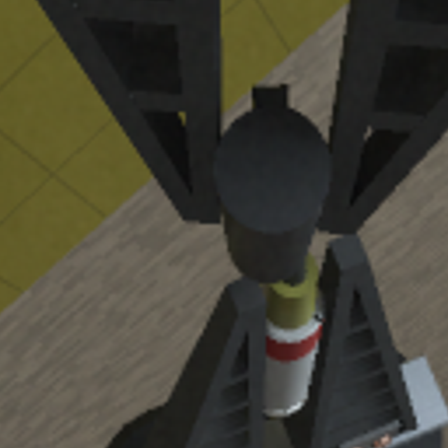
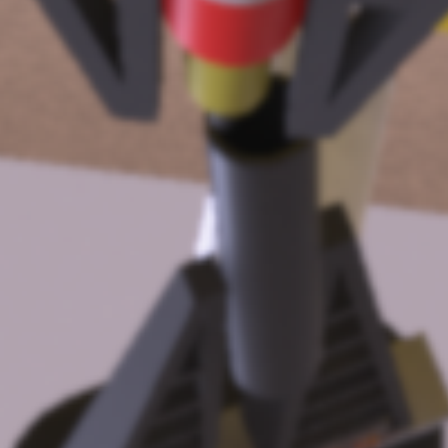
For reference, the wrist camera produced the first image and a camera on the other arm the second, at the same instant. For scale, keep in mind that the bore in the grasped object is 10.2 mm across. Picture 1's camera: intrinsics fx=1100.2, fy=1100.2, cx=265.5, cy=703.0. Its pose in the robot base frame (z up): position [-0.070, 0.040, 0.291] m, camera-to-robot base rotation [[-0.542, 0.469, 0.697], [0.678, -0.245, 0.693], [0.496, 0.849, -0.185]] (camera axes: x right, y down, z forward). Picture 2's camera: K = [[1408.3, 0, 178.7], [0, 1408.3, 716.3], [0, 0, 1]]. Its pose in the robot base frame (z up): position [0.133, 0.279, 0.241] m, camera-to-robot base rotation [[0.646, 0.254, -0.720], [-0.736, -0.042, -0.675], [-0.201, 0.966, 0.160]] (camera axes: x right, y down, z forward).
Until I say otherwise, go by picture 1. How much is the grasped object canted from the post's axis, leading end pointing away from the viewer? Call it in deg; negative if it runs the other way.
15.8

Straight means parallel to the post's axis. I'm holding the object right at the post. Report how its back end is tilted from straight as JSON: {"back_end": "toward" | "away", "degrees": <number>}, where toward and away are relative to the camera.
{"back_end": "toward", "degrees": 15.8}

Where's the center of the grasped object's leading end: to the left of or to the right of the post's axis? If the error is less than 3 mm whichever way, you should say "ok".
Left

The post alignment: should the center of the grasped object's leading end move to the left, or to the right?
Right
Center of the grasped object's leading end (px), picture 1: (268, 239)
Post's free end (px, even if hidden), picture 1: (296, 247)
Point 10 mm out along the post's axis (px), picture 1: (299, 218)
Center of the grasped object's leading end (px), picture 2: (261, 117)
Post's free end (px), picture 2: (223, 115)
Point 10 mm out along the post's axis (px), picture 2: (220, 155)
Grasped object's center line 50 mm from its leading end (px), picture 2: (275, 358)
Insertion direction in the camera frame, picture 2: [0.01, -0.03, -1.00]
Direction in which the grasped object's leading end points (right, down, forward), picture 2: [-0.10, -0.28, -0.96]
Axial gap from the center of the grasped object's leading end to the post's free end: 3.0 mm
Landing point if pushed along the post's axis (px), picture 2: (263, 104)
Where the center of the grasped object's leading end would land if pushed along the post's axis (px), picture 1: (267, 248)

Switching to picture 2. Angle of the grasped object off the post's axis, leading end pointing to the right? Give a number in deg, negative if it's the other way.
-7.6

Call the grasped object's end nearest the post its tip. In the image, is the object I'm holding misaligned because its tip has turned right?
No
